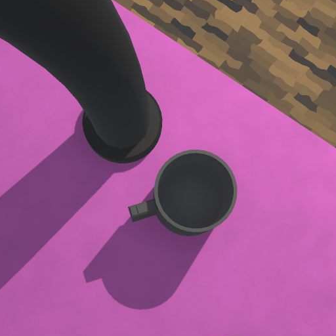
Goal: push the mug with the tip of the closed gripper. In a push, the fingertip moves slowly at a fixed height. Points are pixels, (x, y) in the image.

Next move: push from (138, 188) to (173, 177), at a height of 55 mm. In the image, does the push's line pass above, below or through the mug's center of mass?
Above it

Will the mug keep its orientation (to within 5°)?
No
